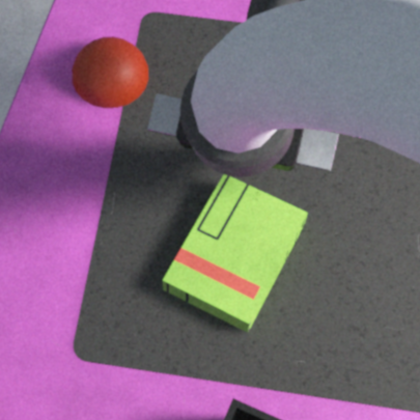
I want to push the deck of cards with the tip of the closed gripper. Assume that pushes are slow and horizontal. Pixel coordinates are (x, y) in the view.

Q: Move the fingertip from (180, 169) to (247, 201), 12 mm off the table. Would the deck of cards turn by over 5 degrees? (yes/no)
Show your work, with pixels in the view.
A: In the view, it goes mostly right.
The center of mass is at (235, 251).
The push's line passes above the center of mass.
Pushing right, above the center of mass, turns it clockwise.
Answer: yes
